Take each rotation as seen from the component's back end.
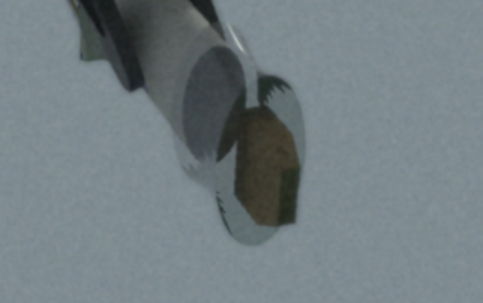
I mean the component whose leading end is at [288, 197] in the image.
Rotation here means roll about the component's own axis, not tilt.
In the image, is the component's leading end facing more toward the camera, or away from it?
Toward

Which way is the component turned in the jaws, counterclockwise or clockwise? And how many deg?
18.6 degrees counterclockwise
